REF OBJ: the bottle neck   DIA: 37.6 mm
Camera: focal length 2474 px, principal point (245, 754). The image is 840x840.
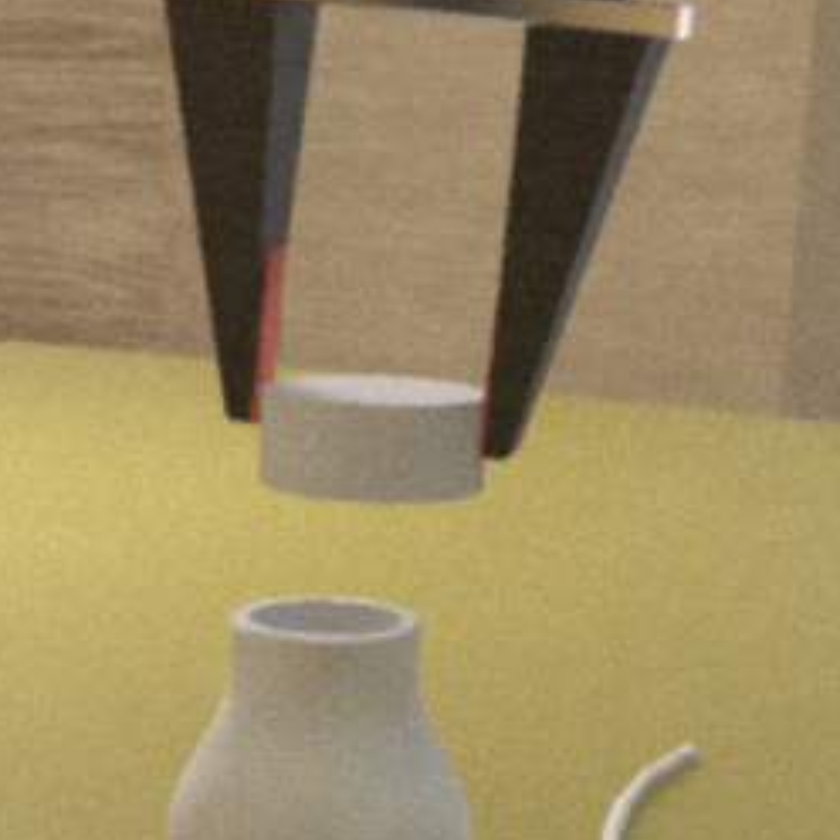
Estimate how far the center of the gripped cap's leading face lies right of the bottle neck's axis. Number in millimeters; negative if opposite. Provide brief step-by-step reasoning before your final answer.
Bottom at (370, 484), bottle neck at (326, 617)
Gap along the axis ≈ 25.9 mm
Pushed straight on, it lands at (365, 612)
Its miss has a component of 39.3 px right
Scale that way ≈ 5.04 px/mm
Offset = 39.3 / 5.04 = 7.8 mm
Answer: 7.8
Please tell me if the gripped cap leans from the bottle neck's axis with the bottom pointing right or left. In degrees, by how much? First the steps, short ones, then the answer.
Bottom at (370, 484)
10 mm back along its center line: (372, 433)
If it were straight, that would be at (372, 433)
The difference has a component of 0.5 px right
At about 5.13 px/mm, that's 0.5 / 5.13 = 0.1 mm
Its rear end leans asin(0.1 / 10) = 1° that way, so its bottom points left
Answer: 1° left
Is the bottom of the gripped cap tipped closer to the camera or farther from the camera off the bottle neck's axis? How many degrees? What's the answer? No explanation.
1° closer
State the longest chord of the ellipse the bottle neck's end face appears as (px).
182
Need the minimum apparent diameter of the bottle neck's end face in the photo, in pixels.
41
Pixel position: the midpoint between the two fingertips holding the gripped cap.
(370, 437)
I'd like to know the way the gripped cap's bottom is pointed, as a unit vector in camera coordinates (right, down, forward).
[-0.03, 0.96, 0.27]
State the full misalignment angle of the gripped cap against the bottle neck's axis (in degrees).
1
